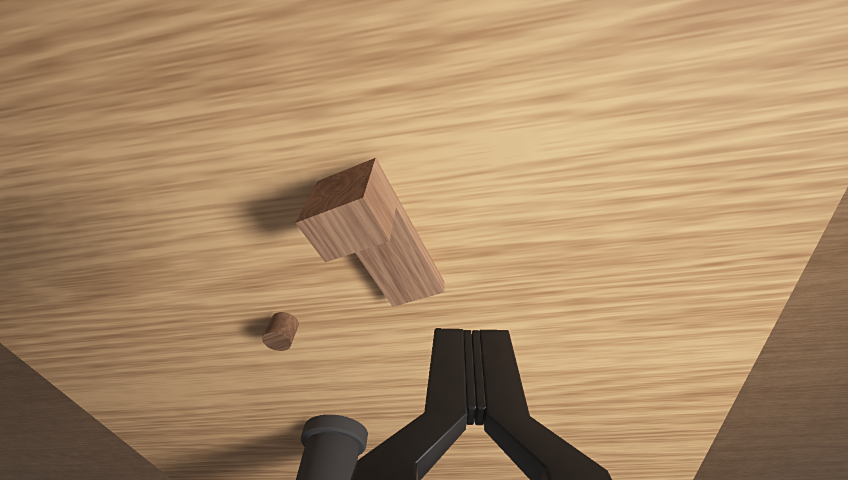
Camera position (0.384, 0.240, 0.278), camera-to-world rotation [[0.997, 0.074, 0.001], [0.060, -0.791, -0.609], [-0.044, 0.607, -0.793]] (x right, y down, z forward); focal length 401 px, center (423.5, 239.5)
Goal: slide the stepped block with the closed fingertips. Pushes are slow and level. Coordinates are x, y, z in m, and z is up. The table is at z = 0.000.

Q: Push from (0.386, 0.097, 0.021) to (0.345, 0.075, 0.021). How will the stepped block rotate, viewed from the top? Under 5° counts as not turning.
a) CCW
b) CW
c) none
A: a
